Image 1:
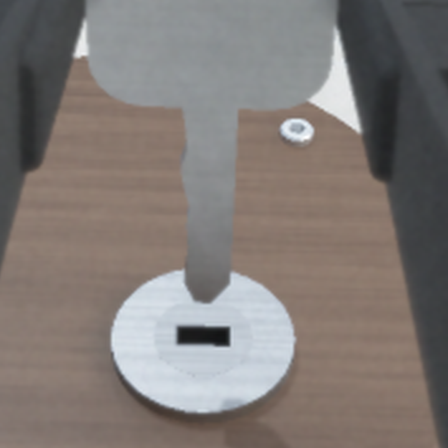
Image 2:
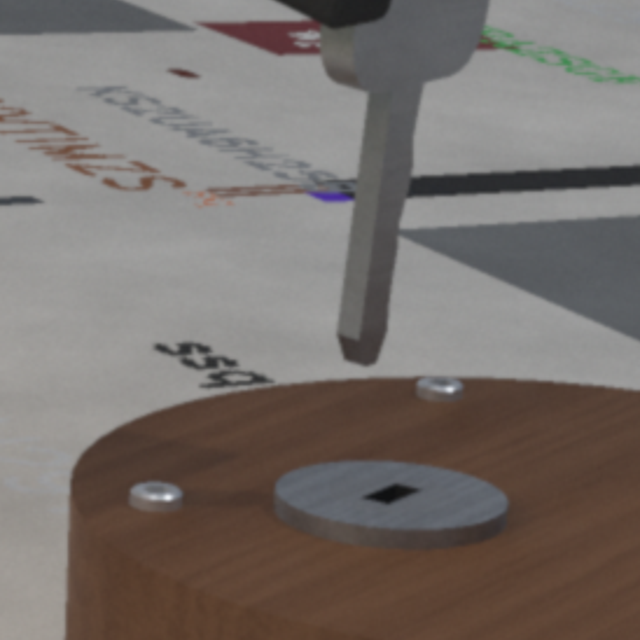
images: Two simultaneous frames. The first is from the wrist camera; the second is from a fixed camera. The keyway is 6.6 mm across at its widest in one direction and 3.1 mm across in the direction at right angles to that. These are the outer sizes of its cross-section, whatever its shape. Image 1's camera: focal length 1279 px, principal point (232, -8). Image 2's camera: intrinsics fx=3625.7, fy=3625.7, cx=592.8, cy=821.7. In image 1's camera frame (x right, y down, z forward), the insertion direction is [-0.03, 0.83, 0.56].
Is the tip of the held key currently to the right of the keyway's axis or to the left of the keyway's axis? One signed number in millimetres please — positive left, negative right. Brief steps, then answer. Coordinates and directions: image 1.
Tip at (203, 295), keyway at (203, 336)
Gap along the axis ≈ 12.0 mm
Pushed straight in, it lands at (200, 365)
Its miss has a component of 1.5 px left
Scale that way ≈ 8.33 px/mm
Offset = 1.5 / 8.33 = 0.2 mm
So: 0.2
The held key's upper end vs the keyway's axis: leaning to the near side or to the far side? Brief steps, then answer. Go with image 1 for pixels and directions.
If it were straight, the held key would be seen about 42° from end-on
It's seen about 47° from end-on
Its upper end leans 47 - 42 = 5° to the far side, so its tip points to the near side
So: Far side
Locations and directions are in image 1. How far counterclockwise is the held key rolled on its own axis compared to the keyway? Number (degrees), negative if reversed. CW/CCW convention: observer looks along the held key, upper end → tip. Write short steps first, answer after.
Across its tip, its midline runs from (195, 295) to (211, 295)
Matched to the keyway, that would run from (195, 295) to (211, 295)
So it's rolled about 0°
So: 0
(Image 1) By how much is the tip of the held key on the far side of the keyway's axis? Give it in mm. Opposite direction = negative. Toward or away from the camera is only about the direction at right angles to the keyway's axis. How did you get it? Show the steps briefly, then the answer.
Image 1: tip at (203, 295), keyway at (203, 336)
Image 2: tip at (360, 361), keyway at (391, 494)
Let g be the gap along the axis, d the offset away from image 1's camera, and s the offset to the right in image 1
s ≈ -0.2 mm
In image 1 it looks 4.4 mm out along the axis: 0.65 g + 0.76 d = 4.4
In image 2 it looks 12.2 mm out along the axis: 0.96 g - 0.14 d - 0.25 s = 12.2
Solving: g = 12.0 mm, d = -4.5 mm
So: -4.5
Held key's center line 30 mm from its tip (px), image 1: (209, 73)
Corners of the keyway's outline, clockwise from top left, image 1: (176, 325), (230, 326), (230, 346), (175, 345)
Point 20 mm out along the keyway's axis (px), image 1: (207, 216)
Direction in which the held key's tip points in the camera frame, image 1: [-0.03, 0.87, 0.49]
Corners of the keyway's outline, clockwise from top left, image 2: (360, 498), (395, 483), (423, 490), (388, 505)
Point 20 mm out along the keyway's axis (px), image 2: (405, 288)
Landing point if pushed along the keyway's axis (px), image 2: (352, 484)
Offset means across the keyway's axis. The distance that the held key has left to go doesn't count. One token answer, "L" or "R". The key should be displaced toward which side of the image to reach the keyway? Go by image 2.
R
